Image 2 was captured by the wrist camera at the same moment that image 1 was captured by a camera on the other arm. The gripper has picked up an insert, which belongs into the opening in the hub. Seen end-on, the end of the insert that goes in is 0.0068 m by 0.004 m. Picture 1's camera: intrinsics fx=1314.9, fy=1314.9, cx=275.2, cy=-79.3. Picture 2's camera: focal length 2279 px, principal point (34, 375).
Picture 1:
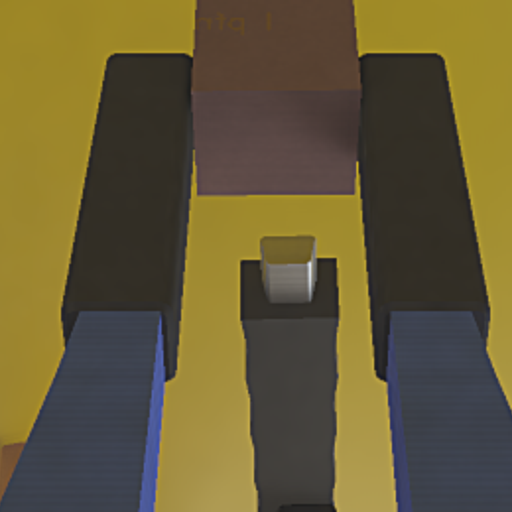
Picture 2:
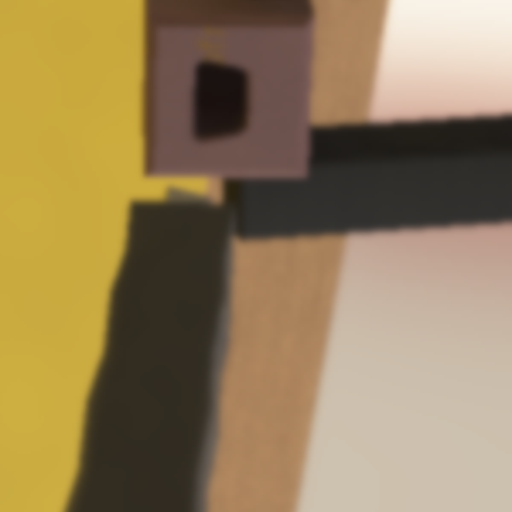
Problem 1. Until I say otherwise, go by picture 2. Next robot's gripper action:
Tilt the insert's rear end 6 degrees right, pivoting on its tip. Move the insert 0.0038 m right and 0.0013 m towards the camera. Then push it straight in.

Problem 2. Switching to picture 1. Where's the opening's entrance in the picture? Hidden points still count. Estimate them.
(274, 138)

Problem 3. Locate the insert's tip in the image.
(288, 250)

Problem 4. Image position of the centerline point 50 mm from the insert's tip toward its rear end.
(293, 433)

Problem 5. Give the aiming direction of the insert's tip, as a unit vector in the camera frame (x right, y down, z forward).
[-0.02, -0.71, -0.70]

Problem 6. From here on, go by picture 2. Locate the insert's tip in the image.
(188, 223)

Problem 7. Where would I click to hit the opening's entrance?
(220, 100)

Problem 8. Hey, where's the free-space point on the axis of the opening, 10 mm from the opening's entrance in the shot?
(225, 141)

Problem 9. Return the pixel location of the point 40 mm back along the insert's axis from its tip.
(147, 477)

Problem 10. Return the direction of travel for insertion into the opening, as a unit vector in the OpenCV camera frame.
[0.03, -0.46, 0.89]

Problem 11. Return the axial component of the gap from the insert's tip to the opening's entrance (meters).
0.0239 m

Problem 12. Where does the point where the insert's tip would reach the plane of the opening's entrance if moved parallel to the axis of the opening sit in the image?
(180, 117)

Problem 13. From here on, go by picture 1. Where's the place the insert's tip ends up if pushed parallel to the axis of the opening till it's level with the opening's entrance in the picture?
(289, 113)

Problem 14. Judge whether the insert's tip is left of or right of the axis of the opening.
Right

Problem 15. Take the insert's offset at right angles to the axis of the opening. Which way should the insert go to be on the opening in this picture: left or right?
left
